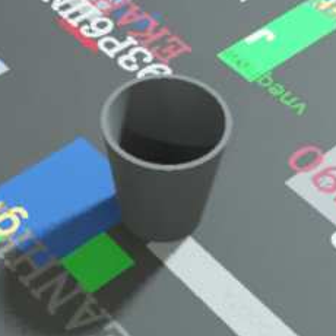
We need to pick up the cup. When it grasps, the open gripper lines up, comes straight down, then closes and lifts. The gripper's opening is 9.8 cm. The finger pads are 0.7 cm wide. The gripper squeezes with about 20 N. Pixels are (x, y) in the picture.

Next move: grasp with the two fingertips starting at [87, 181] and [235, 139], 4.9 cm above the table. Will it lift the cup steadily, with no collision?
Yes.
